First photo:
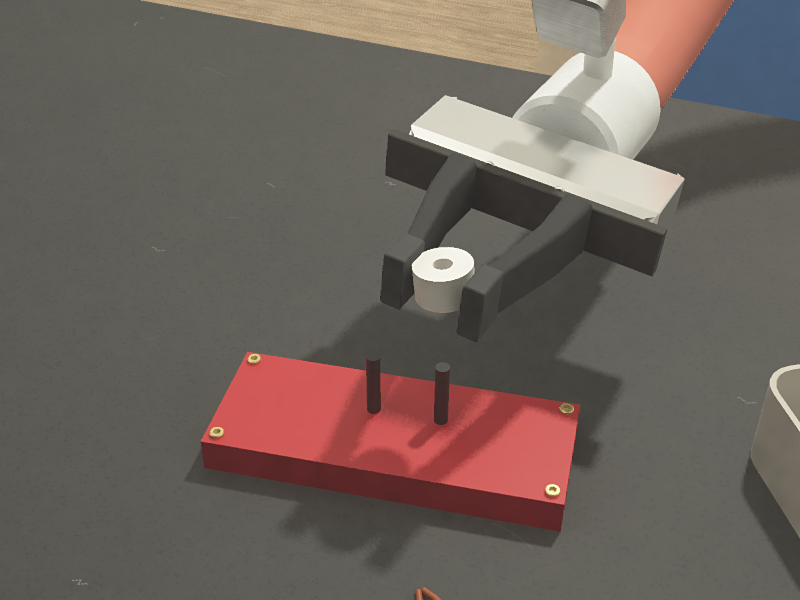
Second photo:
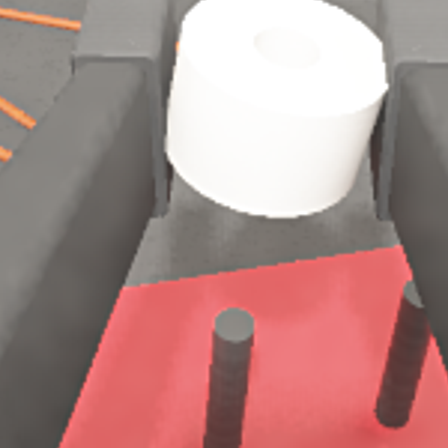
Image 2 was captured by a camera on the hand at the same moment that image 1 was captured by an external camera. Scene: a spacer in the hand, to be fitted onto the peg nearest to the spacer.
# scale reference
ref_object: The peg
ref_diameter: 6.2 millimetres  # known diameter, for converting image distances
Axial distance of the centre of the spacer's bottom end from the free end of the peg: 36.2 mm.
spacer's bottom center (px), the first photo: [445, 295]
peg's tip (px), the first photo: [442, 367]
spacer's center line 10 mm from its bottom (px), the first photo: [443, 274]
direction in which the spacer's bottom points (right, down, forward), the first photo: [0.10, 0.82, 0.57]
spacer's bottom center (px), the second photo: [261, 146]
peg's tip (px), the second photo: [234, 324]
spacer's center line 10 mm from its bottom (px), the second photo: [278, 82]
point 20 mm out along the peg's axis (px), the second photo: [244, 226]
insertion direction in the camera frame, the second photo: [-0.09, 0.83, 0.55]
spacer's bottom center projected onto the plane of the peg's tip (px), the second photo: [240, 336]
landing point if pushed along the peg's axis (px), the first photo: [443, 363]

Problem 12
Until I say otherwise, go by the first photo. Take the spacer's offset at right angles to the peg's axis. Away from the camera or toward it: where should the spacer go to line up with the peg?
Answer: Toward it

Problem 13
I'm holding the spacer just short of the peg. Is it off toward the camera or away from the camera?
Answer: It's off away from the camera.

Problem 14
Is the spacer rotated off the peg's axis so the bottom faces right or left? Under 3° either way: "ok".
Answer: right

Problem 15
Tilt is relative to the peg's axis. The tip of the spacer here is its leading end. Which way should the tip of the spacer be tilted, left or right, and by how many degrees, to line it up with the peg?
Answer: Left, 6 degrees

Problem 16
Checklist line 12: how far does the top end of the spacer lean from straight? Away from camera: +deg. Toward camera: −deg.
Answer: 3°

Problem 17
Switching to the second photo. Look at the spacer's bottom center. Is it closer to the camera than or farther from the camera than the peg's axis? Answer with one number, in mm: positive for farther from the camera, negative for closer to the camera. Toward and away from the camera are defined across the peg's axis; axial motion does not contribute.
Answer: -2.1

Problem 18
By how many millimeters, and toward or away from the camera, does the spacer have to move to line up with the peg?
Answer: 2.1 mm away from the camera.
